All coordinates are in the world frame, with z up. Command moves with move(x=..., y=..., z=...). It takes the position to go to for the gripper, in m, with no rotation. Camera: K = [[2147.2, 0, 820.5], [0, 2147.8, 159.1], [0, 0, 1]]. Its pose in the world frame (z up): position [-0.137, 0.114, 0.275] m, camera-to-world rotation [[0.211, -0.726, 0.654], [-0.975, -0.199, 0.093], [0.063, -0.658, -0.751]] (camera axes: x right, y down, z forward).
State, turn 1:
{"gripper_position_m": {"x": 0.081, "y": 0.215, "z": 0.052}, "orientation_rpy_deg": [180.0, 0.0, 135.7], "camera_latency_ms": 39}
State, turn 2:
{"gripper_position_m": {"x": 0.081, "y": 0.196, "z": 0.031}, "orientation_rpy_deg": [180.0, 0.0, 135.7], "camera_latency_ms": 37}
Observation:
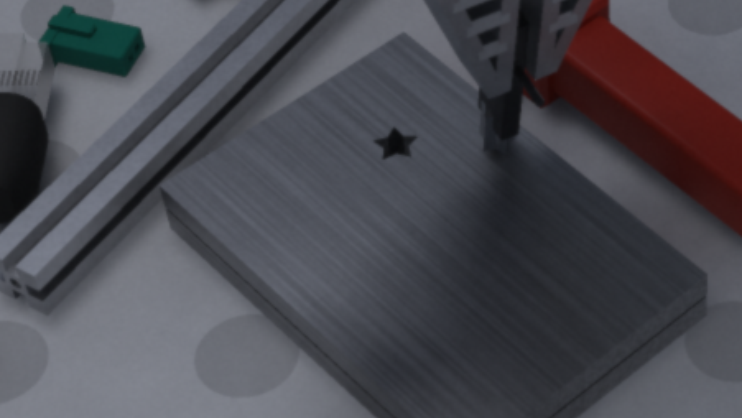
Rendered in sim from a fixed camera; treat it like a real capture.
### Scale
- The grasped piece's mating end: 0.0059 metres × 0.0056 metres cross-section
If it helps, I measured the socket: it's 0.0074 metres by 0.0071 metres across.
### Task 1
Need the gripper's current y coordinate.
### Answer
0.196 m
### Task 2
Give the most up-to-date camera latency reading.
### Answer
37 ms
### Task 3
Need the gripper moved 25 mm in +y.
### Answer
move(x=0.081, y=0.221, z=0.031)
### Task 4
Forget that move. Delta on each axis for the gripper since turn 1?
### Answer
{"x": 0.000, "y": -0.019, "z": -0.021}
